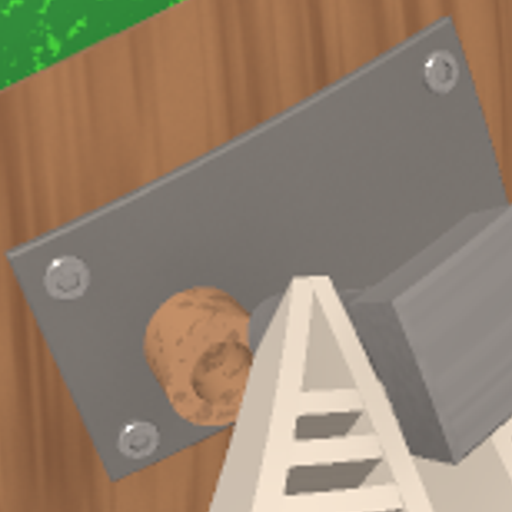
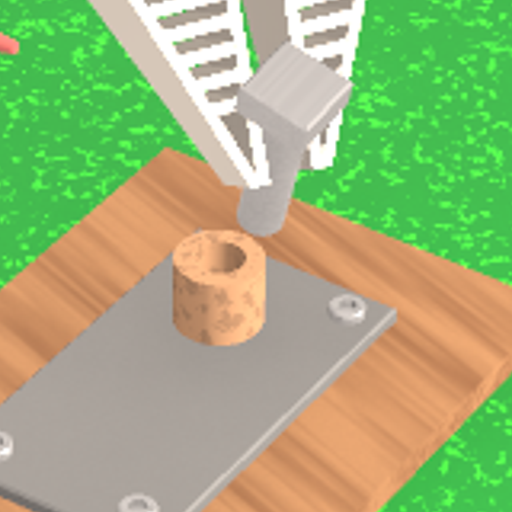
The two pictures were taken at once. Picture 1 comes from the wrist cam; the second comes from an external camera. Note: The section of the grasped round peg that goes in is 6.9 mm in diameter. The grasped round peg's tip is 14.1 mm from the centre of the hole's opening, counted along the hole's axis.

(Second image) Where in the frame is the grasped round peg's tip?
(260, 216)
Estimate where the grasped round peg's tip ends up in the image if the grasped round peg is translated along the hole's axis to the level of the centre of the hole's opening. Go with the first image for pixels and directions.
(231, 287)
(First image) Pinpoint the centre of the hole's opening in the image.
(223, 372)
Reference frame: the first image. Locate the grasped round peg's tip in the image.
(279, 331)
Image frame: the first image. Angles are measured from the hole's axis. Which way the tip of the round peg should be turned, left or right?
It should be turned to the right.
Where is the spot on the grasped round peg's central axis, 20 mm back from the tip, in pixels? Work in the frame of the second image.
(283, 133)
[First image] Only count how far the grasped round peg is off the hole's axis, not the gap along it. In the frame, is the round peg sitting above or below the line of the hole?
Above
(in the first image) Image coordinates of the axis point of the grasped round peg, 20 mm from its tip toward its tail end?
(395, 333)
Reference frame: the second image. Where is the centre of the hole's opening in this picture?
(219, 257)
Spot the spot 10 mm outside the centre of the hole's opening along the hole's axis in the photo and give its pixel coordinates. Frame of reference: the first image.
(253, 410)
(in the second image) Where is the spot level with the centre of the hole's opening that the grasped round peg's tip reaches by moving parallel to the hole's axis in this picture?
(257, 294)
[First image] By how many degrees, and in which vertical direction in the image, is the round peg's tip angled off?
18.8° down
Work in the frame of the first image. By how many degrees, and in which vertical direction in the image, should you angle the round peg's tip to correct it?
18.8° up
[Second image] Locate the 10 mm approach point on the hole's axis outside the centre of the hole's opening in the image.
(221, 202)
